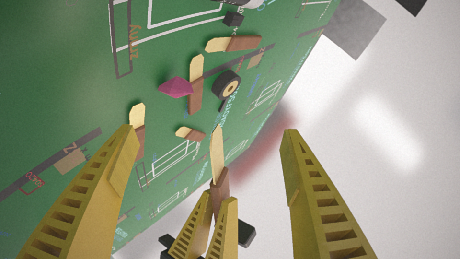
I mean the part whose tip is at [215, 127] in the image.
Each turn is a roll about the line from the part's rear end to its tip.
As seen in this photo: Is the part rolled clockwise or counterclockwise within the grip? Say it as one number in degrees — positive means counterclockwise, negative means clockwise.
18.0

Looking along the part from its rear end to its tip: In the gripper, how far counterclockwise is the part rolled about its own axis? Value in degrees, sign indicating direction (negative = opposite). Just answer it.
-18.0
